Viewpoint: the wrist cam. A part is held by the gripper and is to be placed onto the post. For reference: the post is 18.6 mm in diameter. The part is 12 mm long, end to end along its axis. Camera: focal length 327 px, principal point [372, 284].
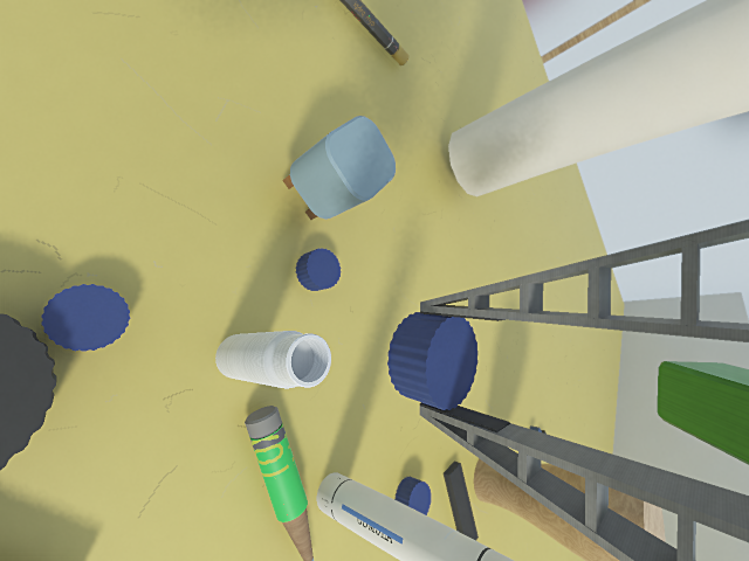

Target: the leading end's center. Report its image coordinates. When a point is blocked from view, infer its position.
[417, 354]
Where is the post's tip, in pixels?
[310, 360]
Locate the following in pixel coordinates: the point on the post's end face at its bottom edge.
[308, 387]
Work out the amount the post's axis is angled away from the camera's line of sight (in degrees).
32 deg
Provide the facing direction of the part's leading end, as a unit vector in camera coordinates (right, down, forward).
[-0.69, -0.01, 0.73]
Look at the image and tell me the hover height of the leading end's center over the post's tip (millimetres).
40.9 mm
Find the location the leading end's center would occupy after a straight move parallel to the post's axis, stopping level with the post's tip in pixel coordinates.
[332, 352]
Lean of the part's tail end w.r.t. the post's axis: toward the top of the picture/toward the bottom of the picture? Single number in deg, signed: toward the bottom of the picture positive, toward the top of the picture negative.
8
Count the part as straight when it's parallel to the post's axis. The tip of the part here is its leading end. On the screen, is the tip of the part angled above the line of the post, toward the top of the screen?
Yes
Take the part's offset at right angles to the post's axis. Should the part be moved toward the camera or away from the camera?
toward the camera
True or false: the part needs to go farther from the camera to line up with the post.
False
